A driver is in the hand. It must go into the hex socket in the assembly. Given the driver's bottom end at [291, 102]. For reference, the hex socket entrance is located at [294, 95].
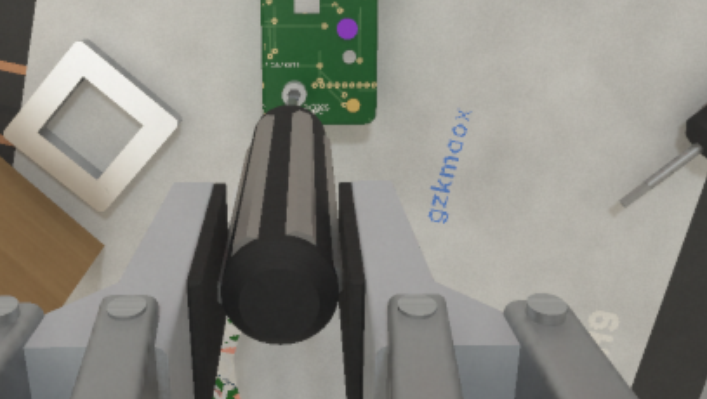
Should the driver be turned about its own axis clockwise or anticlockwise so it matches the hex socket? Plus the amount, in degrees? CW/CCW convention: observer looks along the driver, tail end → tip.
Unclear from this view: probably between 18° clockwise and 18° anticlockwise. A closer look or another angle would help.

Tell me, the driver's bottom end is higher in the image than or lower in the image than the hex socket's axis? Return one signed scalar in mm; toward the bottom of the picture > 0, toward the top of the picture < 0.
0.6

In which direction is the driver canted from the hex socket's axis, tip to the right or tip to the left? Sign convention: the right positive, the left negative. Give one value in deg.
0

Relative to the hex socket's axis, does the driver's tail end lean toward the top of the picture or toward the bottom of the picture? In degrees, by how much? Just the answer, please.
5° down

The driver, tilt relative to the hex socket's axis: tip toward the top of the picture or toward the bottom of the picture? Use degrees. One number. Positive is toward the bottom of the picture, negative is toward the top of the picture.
-5

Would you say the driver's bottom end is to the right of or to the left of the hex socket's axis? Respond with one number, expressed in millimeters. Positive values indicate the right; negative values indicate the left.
-0.5
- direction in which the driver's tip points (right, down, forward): [0.01, -0.31, 0.95]
